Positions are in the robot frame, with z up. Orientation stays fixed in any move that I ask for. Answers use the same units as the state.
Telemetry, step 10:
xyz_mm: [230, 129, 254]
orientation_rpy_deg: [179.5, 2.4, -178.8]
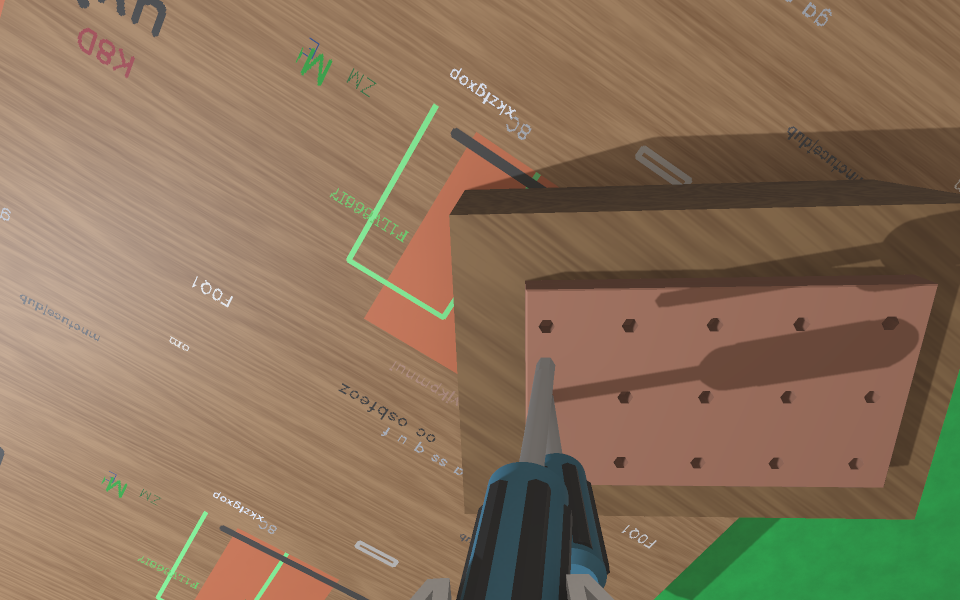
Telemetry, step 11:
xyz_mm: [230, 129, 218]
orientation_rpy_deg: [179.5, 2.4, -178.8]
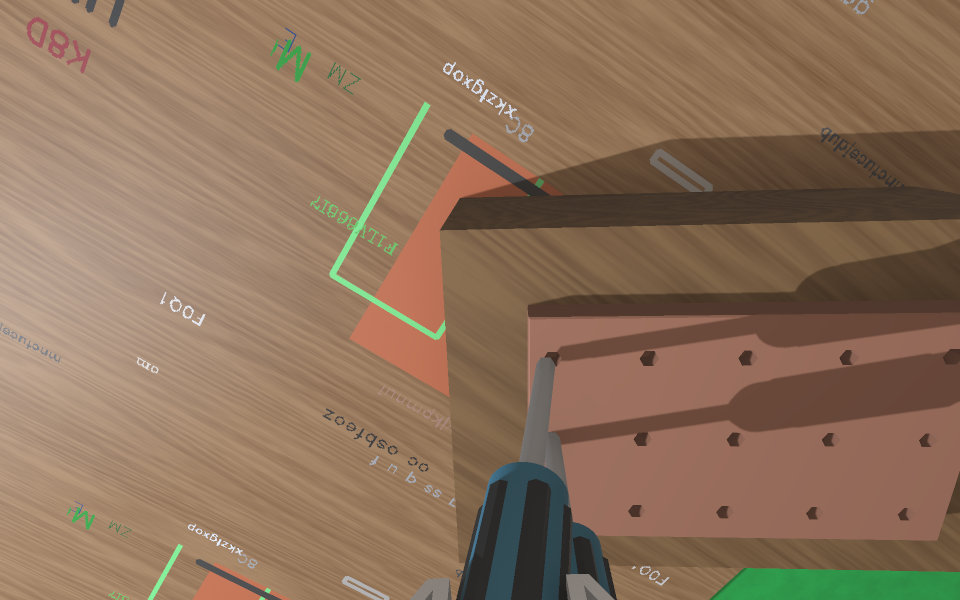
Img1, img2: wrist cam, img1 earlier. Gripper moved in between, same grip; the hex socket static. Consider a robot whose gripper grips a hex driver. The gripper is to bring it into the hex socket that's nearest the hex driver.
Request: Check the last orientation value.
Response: [179.5, 2.4, -178.8]
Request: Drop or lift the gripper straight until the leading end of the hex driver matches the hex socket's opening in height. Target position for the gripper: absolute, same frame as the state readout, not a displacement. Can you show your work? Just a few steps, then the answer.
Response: Now at [230, 129, 218]
Move by [0, 0, -6]
x: 230 + 0 = 230
y: 129 + 0 = 129
z: 218 - 6 = 212
Answer: [230, 129, 212]
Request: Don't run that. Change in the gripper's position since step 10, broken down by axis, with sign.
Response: [0, 0, -36]
